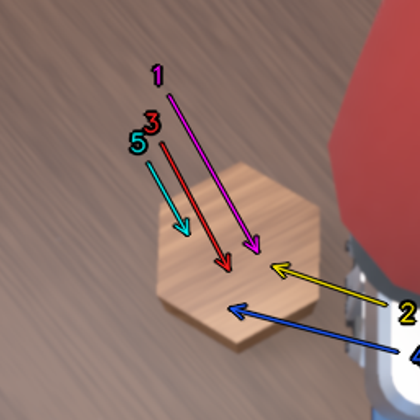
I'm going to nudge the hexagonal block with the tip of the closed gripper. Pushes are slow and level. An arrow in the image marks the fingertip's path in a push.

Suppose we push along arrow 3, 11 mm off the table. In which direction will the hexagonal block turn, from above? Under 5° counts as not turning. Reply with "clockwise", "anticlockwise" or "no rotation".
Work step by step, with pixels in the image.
The push goes from [161, 143] to [228, 269].
In the image, it goes mostly down.
The center of mass is at [239, 261].
The push's line passes left of the center of mass.
Pushing down, left of the center of mass, turns it counterclockwise.
Answer: anticlockwise
